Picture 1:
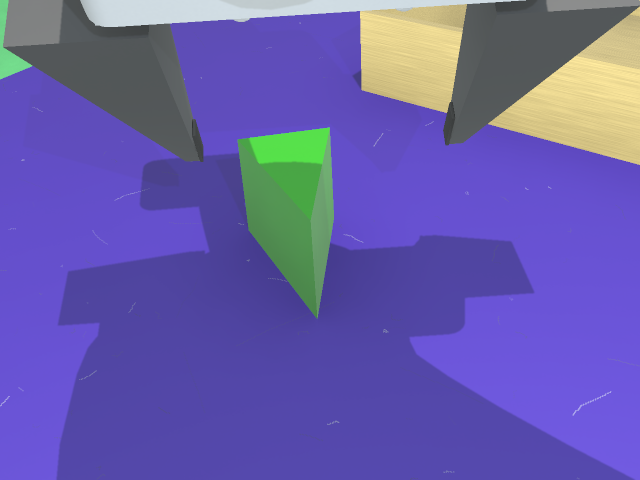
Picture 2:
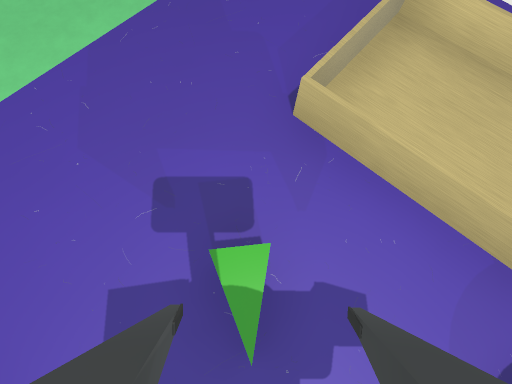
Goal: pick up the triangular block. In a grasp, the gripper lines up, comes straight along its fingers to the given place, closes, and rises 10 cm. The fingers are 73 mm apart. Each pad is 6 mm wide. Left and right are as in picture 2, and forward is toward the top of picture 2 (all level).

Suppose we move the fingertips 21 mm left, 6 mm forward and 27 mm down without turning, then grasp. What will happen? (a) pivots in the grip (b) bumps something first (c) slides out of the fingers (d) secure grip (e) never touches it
d
